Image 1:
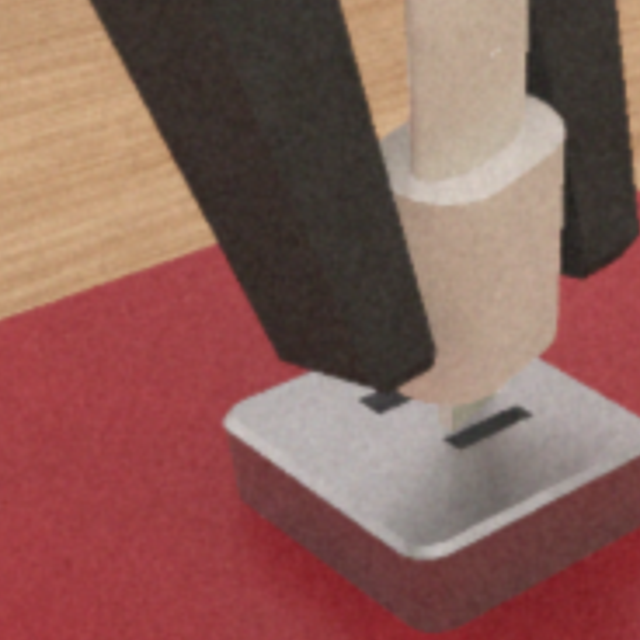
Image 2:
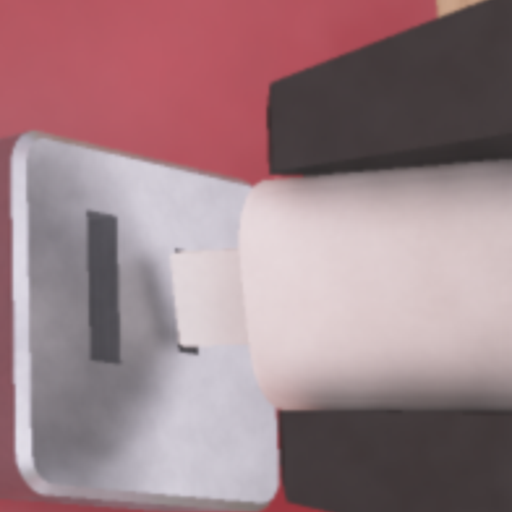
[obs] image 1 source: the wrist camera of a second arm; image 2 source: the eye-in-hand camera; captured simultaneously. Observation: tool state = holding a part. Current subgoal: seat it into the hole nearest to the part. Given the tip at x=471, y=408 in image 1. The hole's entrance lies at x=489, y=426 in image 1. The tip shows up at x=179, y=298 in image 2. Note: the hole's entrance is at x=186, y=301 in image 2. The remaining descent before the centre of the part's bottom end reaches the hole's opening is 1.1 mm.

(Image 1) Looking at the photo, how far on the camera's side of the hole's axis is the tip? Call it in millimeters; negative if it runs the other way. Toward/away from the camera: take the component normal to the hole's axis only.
-2.0

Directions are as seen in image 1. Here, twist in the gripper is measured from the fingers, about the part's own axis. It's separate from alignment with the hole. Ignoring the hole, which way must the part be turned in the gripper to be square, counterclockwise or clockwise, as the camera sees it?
It must be turned clockwise in the gripper.

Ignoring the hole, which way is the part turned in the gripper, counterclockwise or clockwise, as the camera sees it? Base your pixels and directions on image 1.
It's turned counterclockwise in the gripper.

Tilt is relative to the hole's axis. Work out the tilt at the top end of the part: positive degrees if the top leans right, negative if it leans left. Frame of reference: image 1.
+4°

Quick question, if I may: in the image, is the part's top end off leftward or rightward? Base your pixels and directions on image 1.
It is off 4° rightward.

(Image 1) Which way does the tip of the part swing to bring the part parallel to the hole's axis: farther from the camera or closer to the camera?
closer

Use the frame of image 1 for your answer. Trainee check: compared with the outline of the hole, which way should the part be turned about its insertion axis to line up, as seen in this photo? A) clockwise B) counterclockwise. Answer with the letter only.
A

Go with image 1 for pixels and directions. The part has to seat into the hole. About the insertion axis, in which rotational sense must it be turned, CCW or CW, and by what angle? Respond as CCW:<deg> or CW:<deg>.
CW:14
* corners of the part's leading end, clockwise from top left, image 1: x=440, y=425, x=488, y=384, x=501, y=391, x=452, y=432
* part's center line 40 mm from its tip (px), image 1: x=468, y=46
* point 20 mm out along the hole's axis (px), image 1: x=472, y=242
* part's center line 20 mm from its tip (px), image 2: x=428, y=289
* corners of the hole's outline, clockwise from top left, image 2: x=174, y=248, x=195, y=252, x=198, y=355, x=178, y=352
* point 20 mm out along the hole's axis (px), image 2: x=410, y=275
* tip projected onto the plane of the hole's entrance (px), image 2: x=168, y=299
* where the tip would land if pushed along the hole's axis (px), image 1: x=471, y=417

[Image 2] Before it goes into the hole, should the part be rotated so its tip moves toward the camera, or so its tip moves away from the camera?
It should be rotated so its tip moves away from the camera.

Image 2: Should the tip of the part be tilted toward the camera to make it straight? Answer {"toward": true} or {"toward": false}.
{"toward": false}
